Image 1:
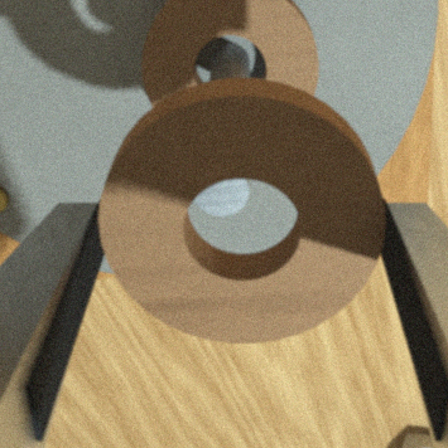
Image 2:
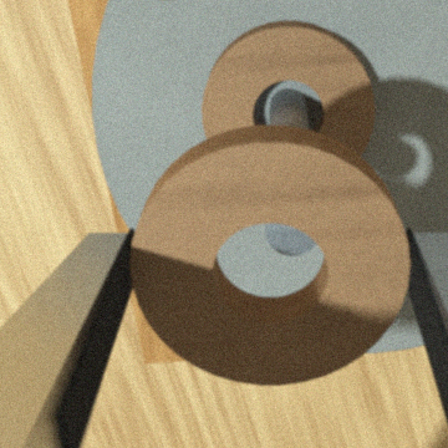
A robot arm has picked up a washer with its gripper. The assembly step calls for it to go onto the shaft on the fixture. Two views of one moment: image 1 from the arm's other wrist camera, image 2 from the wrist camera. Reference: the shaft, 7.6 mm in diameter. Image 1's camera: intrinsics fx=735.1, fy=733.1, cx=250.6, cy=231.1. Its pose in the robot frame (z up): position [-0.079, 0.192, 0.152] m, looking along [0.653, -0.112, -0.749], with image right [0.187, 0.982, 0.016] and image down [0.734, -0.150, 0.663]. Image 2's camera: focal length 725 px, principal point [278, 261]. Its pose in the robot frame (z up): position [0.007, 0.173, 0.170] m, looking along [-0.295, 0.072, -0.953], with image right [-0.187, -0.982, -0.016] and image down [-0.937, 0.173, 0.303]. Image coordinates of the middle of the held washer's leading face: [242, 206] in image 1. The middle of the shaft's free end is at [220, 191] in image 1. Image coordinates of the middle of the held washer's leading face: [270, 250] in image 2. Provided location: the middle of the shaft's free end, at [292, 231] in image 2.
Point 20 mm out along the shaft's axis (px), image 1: [214, 272]
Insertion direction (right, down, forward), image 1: [0.00, -0.50, 0.86]
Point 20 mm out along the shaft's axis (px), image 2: [295, 310]
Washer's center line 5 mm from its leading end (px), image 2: [270, 269]
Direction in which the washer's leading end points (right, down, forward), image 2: [-0.01, -0.48, 0.88]
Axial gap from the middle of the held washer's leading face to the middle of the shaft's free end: 4.9 mm
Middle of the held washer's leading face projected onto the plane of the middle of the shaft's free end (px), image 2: [270, 234]
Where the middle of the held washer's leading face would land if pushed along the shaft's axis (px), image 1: [243, 189]

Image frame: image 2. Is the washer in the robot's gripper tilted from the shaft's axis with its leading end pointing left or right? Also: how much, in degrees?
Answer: 0°
